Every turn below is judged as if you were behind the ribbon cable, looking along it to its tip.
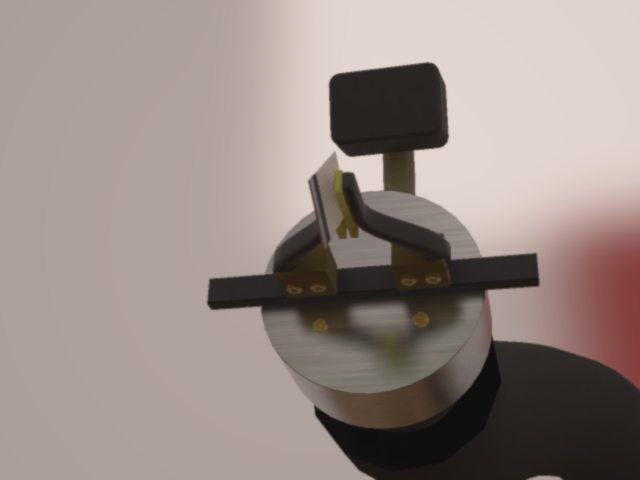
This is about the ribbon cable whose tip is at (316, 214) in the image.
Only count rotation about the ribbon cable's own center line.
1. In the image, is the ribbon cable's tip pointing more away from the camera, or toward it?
toward

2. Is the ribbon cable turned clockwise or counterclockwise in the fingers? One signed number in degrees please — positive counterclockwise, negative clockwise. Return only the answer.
-5.2
